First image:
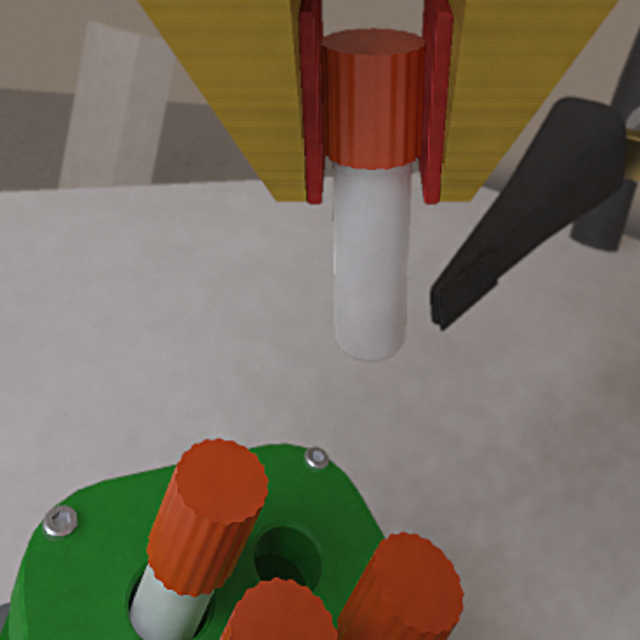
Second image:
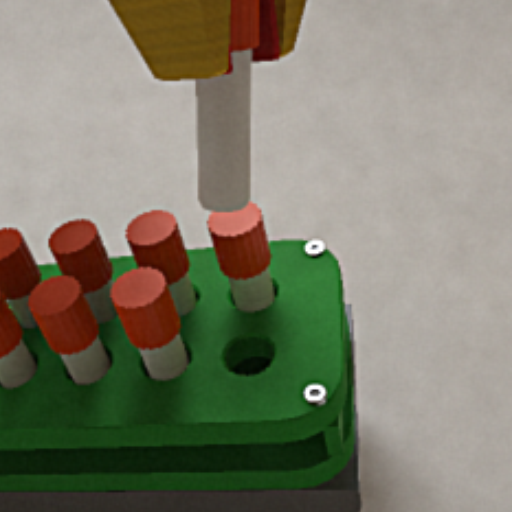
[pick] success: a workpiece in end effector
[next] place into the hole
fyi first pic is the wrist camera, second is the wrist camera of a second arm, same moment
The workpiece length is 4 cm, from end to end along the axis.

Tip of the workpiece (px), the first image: (370, 339)
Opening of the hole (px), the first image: (289, 558)
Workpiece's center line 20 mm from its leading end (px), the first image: (371, 203)
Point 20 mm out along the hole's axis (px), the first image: (338, 460)
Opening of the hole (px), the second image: (248, 354)
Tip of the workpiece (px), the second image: (224, 204)
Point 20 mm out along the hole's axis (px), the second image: (229, 287)
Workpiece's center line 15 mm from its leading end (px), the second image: (223, 120)
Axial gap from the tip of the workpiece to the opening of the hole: 39.2 mm
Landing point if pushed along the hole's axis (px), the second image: (261, 347)
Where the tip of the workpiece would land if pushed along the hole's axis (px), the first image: (272, 544)
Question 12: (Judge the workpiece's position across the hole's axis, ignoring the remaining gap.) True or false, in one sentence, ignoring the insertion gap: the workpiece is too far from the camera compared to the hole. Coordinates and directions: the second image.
True, it is too far from the camera.
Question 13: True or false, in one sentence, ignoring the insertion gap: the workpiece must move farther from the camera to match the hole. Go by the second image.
False, it must not move farther from the camera.
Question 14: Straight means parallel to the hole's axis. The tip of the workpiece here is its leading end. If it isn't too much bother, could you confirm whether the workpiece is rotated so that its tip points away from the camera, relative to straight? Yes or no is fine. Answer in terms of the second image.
No
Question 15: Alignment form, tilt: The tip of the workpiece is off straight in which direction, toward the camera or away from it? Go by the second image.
The tip is off straight by 17° toward the camera.
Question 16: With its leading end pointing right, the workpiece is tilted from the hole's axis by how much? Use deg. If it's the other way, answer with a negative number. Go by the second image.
-14
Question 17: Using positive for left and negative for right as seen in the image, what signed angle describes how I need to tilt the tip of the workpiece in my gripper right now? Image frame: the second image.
-14°
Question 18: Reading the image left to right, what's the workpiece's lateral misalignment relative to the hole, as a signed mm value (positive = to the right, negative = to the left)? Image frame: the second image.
+3.0 mm
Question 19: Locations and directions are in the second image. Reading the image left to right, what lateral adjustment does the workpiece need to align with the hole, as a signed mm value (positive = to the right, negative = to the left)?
-3.0 mm
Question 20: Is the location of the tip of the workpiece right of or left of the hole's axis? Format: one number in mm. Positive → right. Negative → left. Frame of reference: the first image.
-3.1
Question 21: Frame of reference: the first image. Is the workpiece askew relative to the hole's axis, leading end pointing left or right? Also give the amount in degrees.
19° right
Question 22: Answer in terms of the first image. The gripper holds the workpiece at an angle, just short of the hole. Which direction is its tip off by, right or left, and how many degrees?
Right, 19 degrees
